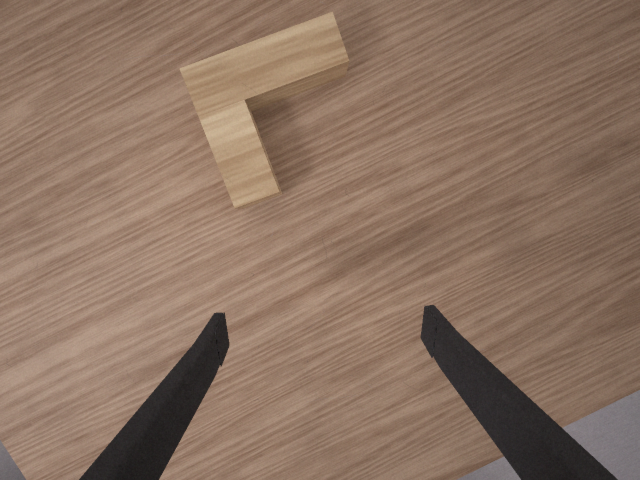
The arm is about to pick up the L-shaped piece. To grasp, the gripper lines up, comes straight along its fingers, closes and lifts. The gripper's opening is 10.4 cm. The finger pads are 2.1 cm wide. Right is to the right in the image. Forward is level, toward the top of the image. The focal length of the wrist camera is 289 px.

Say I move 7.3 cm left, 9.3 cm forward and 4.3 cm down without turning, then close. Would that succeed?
Yes.

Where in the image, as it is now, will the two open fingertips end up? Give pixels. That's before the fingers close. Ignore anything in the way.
(128, 164) and (290, 160)

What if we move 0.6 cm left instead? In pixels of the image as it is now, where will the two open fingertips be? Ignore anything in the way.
(216, 329) and (411, 322)

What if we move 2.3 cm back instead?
(228, 371) and (421, 364)

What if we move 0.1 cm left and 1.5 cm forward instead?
(223, 300) and (420, 294)

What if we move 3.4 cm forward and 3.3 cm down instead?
(241, 256) and (404, 251)
